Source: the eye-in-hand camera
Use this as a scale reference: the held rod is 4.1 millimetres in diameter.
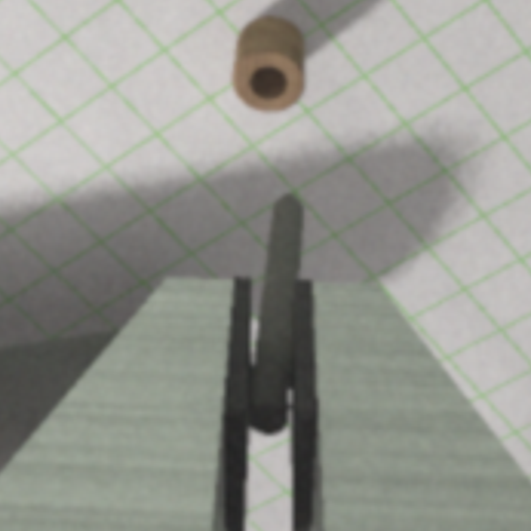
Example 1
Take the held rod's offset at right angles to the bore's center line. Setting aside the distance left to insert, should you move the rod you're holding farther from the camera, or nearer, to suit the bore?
Nearer
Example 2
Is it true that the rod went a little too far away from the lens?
Yes
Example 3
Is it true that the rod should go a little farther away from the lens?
No
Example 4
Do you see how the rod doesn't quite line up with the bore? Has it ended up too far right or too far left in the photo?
It's ended up too far right.
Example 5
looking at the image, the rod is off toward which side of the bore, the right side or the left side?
the right side
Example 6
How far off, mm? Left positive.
-3 mm
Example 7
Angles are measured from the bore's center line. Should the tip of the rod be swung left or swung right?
It should be swung left.
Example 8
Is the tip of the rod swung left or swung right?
It's swung right.
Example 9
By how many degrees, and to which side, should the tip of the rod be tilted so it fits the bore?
3° to the left
